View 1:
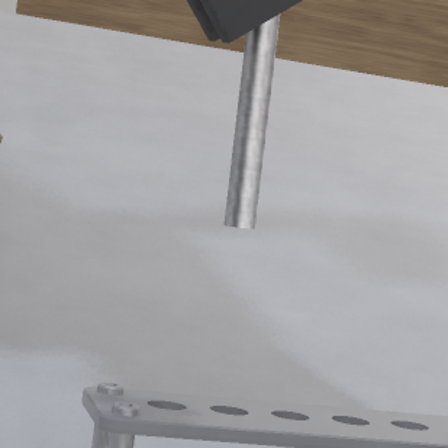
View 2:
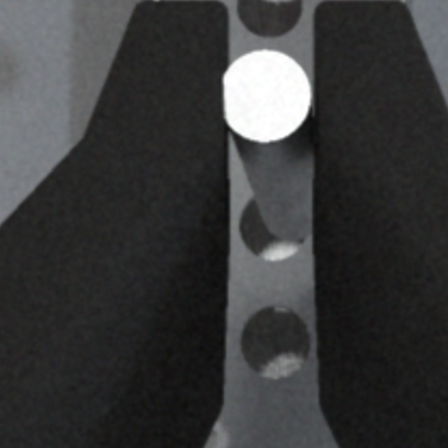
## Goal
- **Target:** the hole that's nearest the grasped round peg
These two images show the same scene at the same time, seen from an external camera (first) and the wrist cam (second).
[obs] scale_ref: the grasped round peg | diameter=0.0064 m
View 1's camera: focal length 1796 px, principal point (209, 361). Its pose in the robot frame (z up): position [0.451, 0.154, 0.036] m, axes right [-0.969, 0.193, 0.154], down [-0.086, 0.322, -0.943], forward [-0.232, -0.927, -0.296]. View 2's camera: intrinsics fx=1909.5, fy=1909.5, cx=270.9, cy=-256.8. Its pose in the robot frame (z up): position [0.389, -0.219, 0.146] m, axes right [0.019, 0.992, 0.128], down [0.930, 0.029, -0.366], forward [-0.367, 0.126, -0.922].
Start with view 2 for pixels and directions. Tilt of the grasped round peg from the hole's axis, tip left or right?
Right
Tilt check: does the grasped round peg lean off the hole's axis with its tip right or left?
Right
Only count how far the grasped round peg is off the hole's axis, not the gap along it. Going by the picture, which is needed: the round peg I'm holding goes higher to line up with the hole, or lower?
higher
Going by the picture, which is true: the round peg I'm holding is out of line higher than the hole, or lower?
lower
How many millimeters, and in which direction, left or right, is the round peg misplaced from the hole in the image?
1.9 mm, right
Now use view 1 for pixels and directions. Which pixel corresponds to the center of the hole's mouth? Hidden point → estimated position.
(229, 410)
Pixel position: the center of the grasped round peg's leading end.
(239, 226)
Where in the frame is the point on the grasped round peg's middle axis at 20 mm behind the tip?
(251, 128)
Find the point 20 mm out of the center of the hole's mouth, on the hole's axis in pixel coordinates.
(241, 315)
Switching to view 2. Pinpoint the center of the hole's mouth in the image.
(273, 224)
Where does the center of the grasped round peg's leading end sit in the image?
(292, 208)
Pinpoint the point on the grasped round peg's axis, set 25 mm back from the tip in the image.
(283, 169)
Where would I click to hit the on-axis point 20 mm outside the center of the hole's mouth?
(273, 200)
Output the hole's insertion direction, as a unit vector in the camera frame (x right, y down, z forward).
[0.00, 0.37, 0.93]
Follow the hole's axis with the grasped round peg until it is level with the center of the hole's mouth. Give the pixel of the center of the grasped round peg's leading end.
(289, 254)
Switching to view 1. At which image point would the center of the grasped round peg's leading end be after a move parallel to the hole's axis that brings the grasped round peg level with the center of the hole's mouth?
(215, 411)
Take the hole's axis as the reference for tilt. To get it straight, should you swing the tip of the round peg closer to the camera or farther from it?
farther
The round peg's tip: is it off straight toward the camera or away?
Toward, by 2°.
